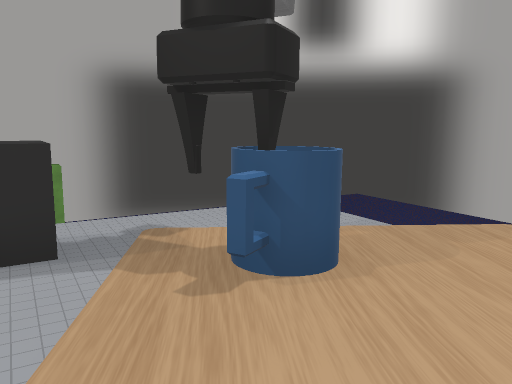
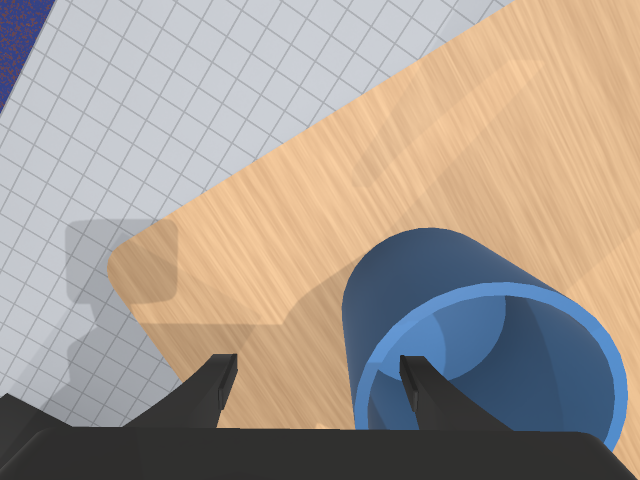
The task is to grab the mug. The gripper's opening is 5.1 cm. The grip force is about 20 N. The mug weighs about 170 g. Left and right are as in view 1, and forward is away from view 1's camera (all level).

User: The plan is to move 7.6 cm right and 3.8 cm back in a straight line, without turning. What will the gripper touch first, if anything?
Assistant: The mug
